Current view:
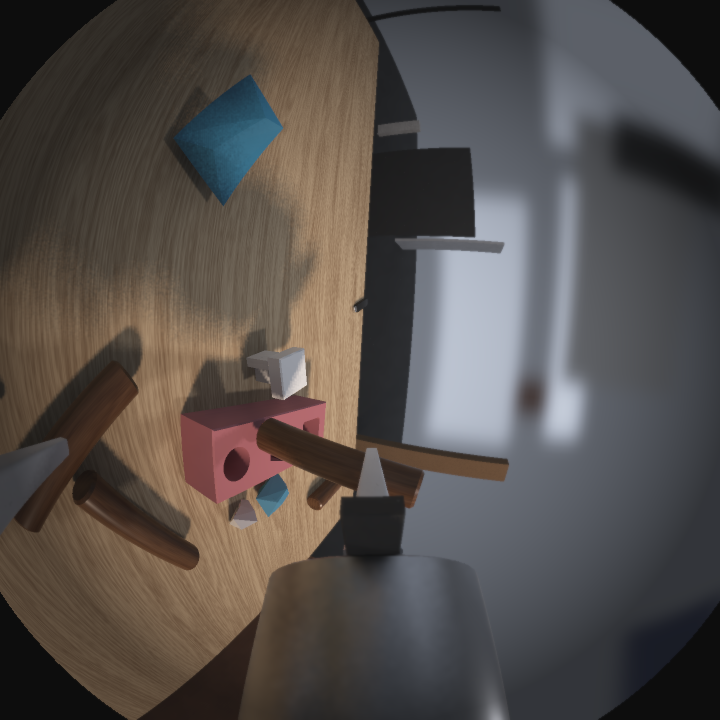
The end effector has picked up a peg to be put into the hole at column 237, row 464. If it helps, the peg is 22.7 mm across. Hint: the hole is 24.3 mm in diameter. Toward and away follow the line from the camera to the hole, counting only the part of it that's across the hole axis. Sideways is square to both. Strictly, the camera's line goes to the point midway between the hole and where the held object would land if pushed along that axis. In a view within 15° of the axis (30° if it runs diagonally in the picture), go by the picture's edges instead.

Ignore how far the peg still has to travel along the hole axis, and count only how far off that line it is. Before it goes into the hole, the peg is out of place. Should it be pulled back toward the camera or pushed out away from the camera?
Pulled back

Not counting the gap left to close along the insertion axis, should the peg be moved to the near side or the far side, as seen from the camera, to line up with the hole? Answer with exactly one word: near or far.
near

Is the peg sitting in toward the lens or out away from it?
out

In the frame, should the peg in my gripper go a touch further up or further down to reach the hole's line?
down

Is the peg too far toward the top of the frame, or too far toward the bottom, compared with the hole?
Too far toward the top

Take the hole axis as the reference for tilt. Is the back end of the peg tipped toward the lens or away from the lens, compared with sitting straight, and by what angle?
Away from the lens, 5°

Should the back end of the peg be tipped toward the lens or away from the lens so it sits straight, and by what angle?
Toward the lens, 5°

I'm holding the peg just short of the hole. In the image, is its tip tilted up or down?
Up
